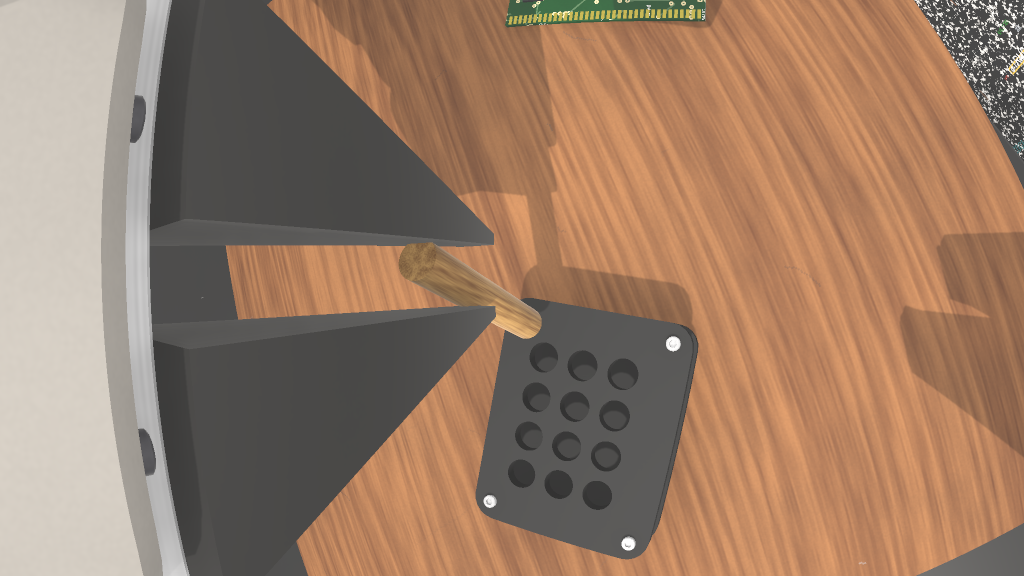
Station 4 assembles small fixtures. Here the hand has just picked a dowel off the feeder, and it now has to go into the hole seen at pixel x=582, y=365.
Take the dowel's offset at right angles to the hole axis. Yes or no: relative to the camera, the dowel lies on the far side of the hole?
Yes
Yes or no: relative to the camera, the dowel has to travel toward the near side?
Yes
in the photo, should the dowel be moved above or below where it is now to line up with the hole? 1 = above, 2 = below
2
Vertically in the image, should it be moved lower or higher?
Lower
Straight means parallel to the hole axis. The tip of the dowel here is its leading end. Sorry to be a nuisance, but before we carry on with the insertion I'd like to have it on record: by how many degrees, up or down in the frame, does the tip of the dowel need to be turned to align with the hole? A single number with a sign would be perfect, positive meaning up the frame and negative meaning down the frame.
+11°
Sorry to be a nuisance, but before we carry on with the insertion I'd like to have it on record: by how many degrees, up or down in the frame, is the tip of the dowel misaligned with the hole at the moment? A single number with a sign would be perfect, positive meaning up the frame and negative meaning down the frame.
-11°
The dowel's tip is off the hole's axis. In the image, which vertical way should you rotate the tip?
Up
